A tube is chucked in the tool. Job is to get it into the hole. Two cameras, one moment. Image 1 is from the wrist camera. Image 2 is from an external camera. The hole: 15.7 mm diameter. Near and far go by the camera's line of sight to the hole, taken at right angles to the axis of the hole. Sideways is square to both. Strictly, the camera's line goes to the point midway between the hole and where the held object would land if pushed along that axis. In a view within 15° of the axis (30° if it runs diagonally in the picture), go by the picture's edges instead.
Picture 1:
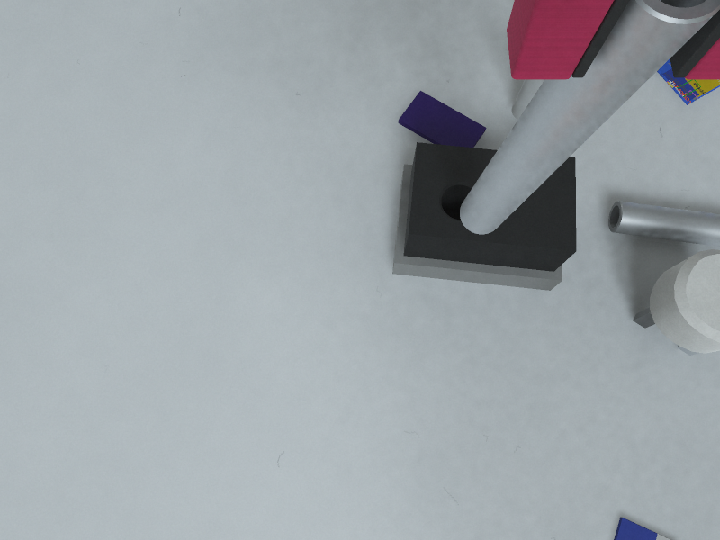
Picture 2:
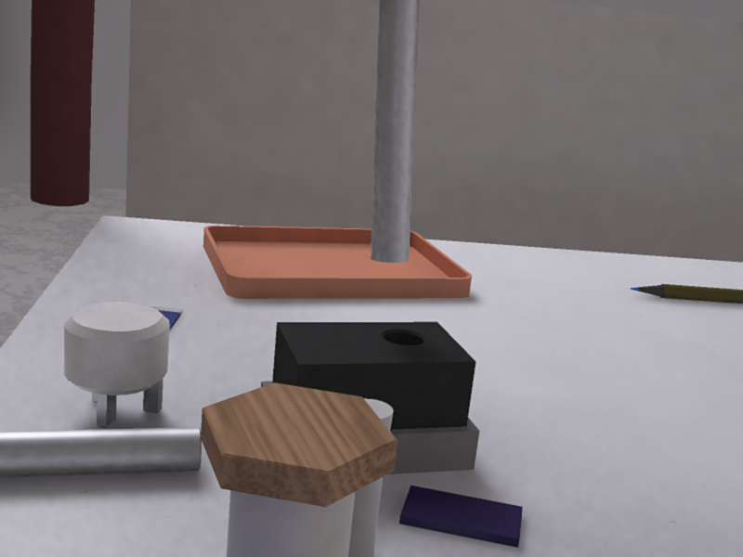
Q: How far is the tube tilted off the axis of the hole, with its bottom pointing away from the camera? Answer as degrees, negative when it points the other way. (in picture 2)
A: -5.9

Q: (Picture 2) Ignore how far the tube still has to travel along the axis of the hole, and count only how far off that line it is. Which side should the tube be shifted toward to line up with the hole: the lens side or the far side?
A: the lens side

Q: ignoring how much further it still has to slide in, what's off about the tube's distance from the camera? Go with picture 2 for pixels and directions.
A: it's too far

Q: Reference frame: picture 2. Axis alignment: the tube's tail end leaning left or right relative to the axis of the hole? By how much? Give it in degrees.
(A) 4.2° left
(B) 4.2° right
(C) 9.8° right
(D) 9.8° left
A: A

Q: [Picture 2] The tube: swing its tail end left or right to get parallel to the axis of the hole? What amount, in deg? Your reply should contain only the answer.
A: right, 4.2°
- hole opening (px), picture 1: [460, 201]
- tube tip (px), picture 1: [480, 213]
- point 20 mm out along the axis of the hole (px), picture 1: [470, 178]
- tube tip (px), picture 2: [389, 259]
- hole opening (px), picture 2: [403, 337]
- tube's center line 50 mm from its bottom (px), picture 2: [394, 130]
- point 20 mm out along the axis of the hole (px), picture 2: [409, 287]
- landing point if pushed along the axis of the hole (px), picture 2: [382, 321]
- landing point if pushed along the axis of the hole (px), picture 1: [467, 240]
